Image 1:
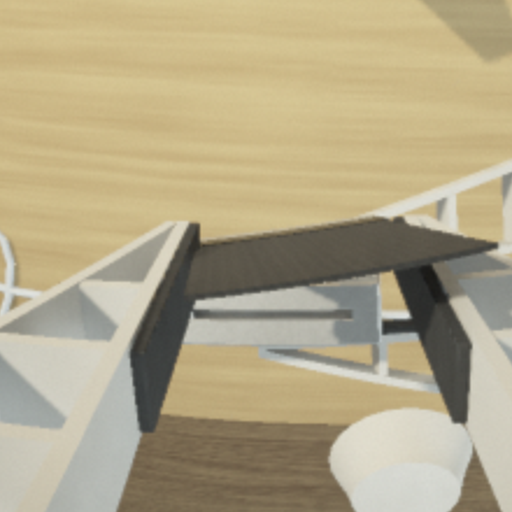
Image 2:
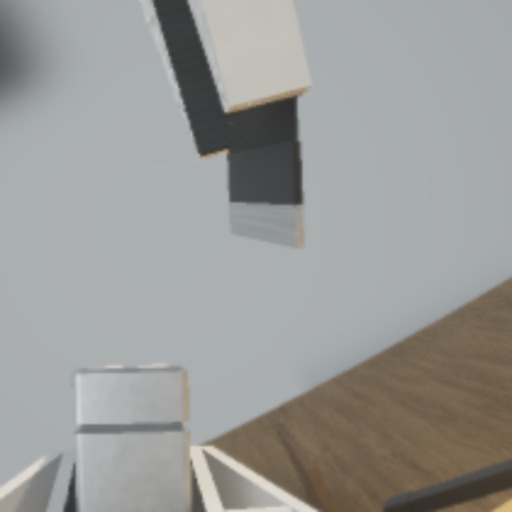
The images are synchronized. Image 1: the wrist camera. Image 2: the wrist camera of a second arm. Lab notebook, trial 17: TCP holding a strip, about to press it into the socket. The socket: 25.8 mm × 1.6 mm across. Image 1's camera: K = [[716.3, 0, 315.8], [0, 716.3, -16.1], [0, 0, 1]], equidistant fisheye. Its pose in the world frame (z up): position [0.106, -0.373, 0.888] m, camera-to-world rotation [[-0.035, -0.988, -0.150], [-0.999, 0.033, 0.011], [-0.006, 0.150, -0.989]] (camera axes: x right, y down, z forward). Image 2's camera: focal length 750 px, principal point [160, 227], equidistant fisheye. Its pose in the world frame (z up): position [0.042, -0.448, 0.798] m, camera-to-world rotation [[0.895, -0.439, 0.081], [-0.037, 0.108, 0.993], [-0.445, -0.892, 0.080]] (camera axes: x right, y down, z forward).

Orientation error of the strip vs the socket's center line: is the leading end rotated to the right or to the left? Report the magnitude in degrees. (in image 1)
left, 13°
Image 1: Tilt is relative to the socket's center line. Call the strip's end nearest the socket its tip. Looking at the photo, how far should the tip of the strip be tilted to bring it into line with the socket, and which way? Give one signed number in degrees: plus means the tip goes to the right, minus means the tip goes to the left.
13°
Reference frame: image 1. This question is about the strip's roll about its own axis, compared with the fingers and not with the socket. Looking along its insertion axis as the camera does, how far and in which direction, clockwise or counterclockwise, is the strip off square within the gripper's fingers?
It's 6° counterclockwise off square in the fingers.
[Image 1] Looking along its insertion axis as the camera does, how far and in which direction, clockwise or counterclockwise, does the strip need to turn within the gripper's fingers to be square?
It needs to turn 6° clockwise in the fingers.
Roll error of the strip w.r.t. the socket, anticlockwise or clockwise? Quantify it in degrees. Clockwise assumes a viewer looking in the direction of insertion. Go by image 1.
anticlockwise, 6°
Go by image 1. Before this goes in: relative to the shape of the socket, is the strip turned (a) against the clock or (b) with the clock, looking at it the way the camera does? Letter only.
a
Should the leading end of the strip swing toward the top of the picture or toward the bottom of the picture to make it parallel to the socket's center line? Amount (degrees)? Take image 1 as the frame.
down, 1°
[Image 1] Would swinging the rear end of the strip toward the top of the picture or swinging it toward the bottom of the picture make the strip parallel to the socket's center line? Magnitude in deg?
up, 1°
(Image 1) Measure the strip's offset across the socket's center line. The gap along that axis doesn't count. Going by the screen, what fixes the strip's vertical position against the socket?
Bring it lower
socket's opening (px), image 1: [271, 315]
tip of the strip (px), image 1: [287, 230]
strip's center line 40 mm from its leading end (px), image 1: [332, 265]
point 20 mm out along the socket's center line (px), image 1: [248, 341]
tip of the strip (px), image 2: [262, 239]
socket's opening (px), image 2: [129, 366]
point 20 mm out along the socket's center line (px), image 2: [125, 192]
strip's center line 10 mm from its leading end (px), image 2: [258, 148]
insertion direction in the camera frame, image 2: [0.03, 0.98, -0.18]
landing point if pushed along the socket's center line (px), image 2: [267, 361]
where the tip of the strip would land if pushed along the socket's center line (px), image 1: [298, 225]
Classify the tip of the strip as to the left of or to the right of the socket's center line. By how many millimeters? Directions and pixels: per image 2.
right, 15 mm
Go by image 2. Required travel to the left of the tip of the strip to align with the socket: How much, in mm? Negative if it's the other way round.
15
